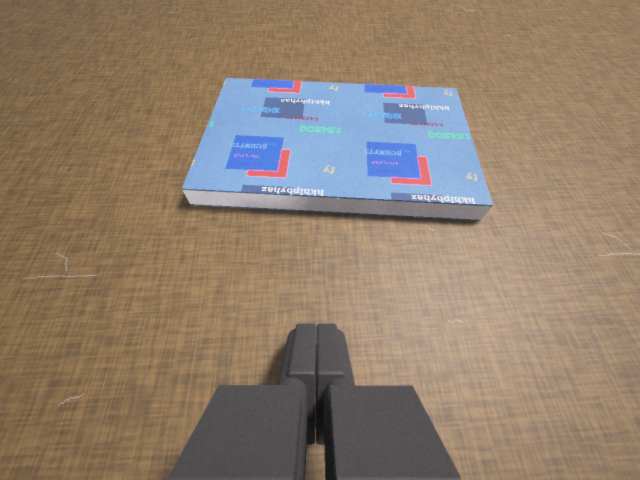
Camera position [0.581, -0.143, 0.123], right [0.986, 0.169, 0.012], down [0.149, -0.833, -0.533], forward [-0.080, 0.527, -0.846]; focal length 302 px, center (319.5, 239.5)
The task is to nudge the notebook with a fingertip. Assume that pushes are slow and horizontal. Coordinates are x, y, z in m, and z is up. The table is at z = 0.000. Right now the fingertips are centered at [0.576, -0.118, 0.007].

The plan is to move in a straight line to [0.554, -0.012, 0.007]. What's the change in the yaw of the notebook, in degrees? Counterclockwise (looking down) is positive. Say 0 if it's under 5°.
-10

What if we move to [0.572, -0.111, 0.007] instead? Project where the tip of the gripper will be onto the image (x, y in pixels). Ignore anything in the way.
[308, 327]

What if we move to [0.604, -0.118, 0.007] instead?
[390, 363]
